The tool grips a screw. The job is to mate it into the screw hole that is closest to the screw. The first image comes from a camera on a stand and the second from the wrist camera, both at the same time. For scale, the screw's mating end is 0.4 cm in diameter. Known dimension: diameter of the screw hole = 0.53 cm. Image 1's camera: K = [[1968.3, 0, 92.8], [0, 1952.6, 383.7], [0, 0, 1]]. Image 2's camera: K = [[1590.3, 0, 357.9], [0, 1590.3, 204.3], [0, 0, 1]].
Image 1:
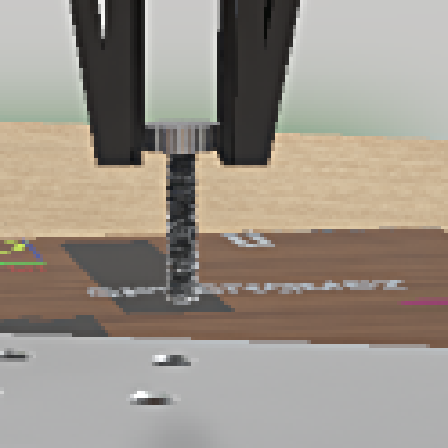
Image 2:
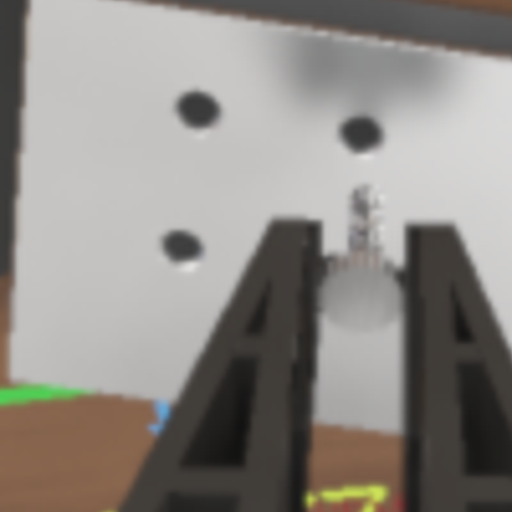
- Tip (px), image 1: (182, 299)
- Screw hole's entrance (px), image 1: (172, 360)
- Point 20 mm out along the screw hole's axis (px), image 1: (173, 203)
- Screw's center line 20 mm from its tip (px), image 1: (181, 138)
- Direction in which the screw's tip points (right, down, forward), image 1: [0.02, 0.97, 0.24]
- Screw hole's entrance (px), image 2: (360, 137)
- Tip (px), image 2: (367, 197)
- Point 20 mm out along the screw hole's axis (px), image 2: (357, 221)
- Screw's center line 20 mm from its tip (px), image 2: (361, 290)
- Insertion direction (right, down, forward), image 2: [0.02, -0.52, 0.85]
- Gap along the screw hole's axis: 9 mm
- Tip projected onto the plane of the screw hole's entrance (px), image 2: (368, 162)
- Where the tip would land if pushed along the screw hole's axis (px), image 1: (181, 366)
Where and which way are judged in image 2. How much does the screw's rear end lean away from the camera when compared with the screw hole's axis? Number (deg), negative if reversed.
0.5
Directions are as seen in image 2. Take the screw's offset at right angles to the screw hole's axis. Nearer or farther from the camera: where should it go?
nearer
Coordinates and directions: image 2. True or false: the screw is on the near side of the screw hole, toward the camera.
False
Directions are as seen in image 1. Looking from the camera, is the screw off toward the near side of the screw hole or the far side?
Near side
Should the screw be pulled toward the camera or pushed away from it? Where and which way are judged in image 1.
pushed
